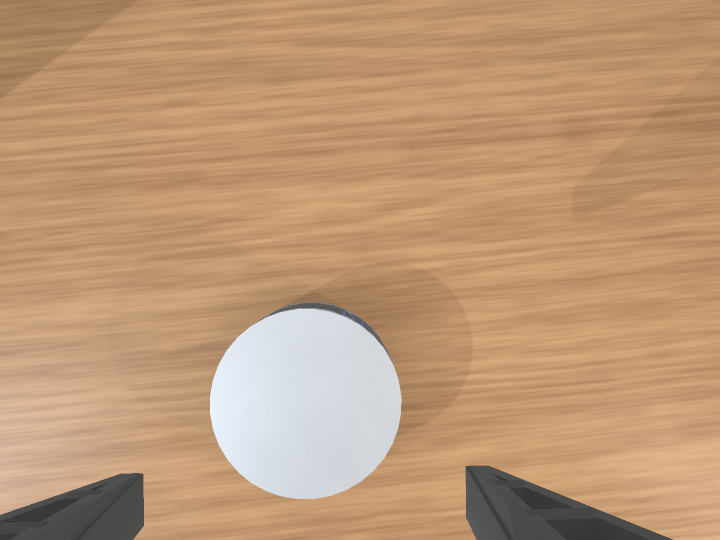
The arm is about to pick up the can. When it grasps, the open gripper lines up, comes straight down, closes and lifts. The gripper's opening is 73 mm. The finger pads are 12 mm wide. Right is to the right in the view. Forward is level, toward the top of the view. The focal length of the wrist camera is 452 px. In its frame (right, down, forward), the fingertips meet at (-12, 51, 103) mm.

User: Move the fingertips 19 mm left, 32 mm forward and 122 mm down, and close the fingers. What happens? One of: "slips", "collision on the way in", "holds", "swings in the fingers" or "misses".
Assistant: collision on the way in
